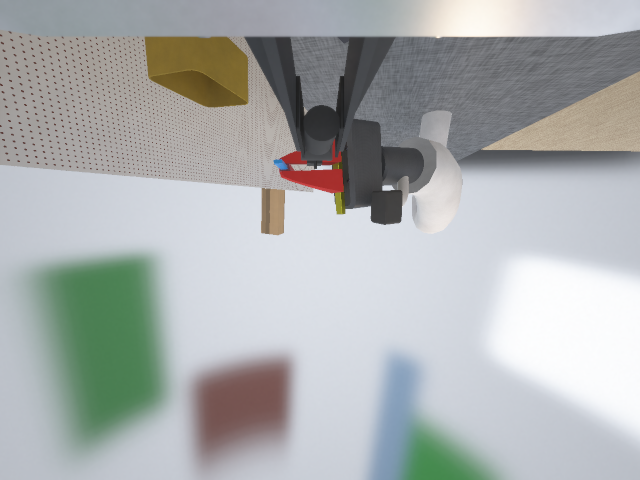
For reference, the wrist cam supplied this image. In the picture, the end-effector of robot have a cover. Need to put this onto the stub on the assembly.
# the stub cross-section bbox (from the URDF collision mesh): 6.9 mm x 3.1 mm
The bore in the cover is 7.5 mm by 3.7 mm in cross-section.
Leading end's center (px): [314, 161]
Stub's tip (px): [277, 161]
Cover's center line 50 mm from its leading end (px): [316, 147]
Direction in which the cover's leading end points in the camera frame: [-0.06, -0.21, 0.98]
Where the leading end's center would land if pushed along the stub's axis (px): [314, 161]
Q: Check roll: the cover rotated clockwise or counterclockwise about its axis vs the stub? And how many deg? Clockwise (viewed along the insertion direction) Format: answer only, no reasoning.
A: Clockwise, 5°
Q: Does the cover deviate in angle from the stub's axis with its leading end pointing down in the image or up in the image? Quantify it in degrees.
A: Up, 1°
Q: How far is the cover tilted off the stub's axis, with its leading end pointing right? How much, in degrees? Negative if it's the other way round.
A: -2
